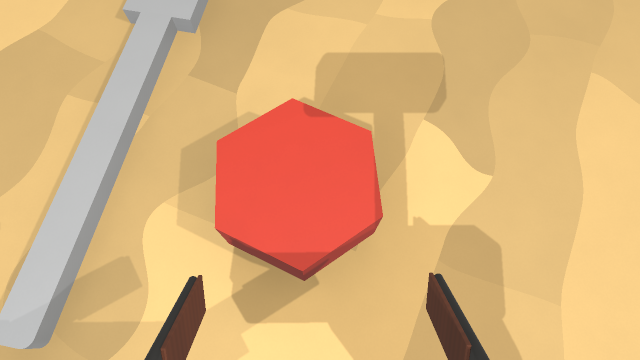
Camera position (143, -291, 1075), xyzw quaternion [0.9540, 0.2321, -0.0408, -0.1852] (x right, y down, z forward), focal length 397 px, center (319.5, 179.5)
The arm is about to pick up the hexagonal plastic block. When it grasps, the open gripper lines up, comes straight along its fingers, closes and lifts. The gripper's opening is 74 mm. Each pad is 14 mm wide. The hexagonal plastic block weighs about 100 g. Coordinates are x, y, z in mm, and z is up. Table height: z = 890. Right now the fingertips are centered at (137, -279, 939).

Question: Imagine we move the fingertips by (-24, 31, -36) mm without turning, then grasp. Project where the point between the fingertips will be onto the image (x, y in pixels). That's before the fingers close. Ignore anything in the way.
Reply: (300, 212)

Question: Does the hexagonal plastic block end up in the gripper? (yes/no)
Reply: yes

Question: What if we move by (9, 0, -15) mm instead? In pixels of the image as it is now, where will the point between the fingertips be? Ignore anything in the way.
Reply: (339, 308)

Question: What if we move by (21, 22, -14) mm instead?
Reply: (392, 268)

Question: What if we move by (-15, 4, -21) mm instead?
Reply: (287, 270)

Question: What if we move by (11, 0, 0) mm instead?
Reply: (345, 307)
